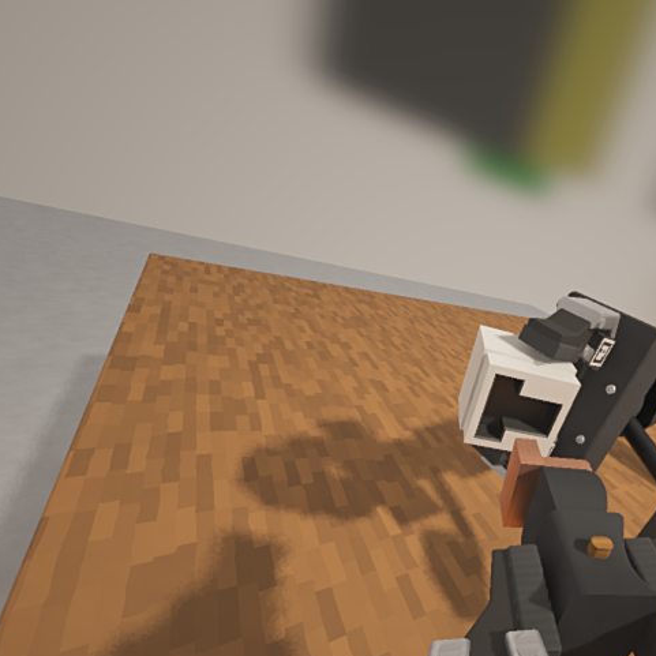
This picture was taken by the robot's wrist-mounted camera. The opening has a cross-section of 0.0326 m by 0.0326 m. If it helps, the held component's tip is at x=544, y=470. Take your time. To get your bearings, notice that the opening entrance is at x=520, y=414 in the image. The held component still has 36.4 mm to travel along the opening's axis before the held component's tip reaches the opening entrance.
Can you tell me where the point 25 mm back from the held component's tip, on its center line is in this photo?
x=562, y=527

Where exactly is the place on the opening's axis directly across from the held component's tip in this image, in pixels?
x=537, y=470

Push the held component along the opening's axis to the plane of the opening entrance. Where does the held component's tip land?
x=526, y=415

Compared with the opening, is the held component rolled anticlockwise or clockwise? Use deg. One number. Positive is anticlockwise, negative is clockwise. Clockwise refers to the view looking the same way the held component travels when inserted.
6.8

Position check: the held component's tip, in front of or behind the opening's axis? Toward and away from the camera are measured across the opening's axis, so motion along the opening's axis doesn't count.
Behind
